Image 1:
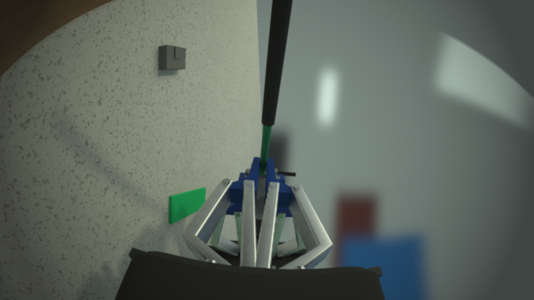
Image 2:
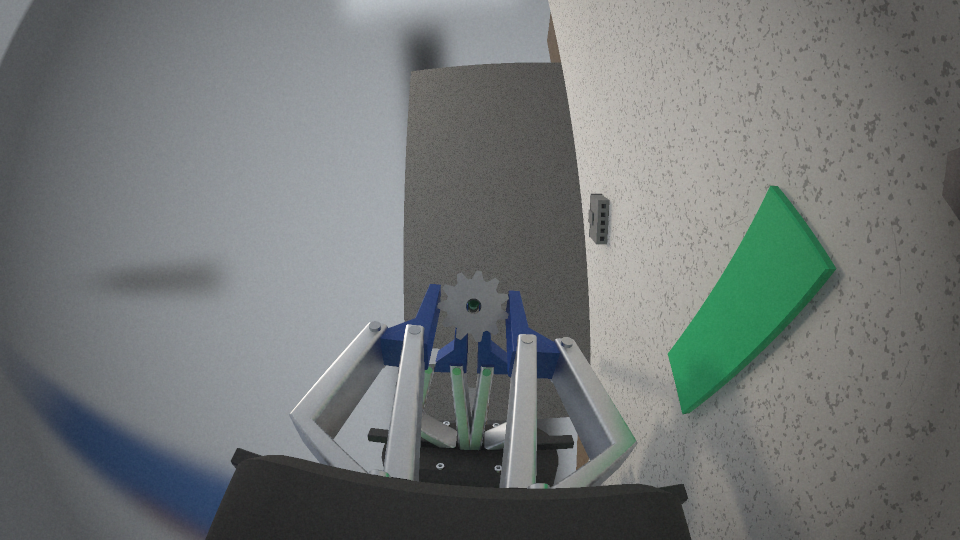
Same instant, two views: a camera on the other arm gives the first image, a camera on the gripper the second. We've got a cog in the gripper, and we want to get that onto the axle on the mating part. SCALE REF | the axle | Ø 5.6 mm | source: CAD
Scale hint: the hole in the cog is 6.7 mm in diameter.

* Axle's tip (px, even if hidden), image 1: (262, 173)
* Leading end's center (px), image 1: (262, 175)
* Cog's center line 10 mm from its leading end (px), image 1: (261, 181)
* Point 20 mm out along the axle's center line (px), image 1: (260, 183)
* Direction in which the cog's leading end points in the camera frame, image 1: [0.08, -0.60, -0.79]
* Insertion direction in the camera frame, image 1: [0.08, -0.60, -0.79]
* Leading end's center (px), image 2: (473, 307)
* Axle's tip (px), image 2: (474, 301)
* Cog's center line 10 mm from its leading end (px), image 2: (473, 306)
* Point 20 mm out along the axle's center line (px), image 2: (474, 299)
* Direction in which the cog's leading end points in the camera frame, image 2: [-0.02, 0.13, 0.99]
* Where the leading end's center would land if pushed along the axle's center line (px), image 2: (473, 307)
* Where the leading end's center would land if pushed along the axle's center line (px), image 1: (262, 175)
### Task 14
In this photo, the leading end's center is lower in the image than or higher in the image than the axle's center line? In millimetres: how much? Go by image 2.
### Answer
2.8 mm lower
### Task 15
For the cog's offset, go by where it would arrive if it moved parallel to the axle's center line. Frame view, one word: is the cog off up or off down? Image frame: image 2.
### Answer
down
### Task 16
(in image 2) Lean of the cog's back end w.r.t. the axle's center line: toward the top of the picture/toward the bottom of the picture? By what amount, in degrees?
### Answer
0°
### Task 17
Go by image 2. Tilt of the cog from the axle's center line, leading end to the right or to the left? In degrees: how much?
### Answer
0°
